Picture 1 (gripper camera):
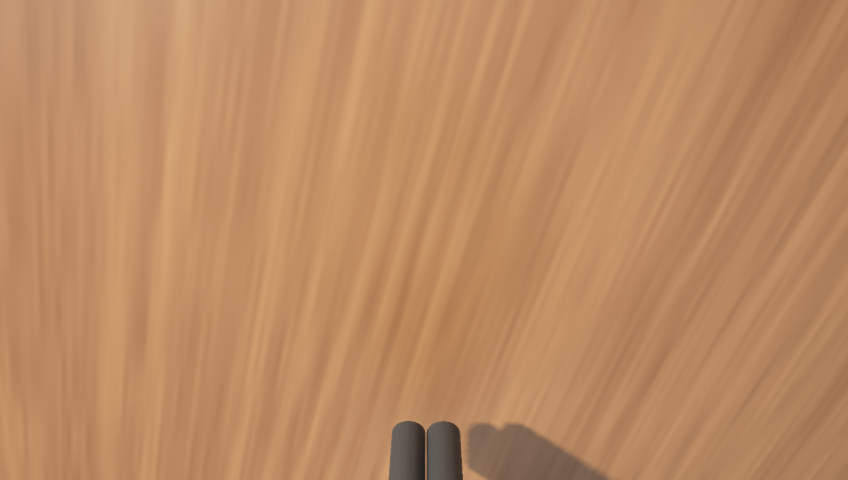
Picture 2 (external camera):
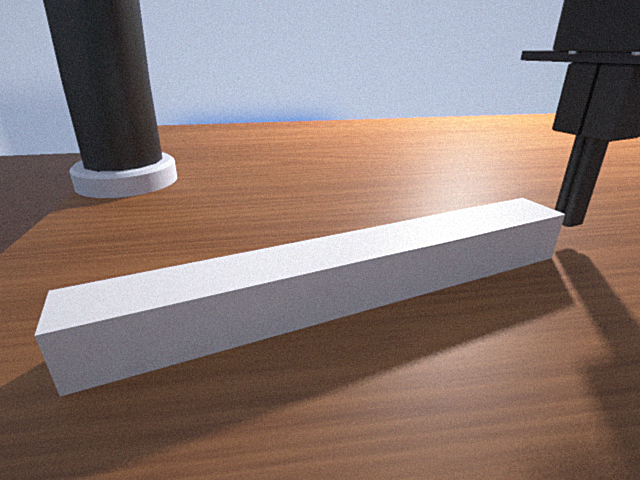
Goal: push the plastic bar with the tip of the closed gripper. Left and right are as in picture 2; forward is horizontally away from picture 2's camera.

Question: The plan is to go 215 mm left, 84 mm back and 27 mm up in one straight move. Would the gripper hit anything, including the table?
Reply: Yes
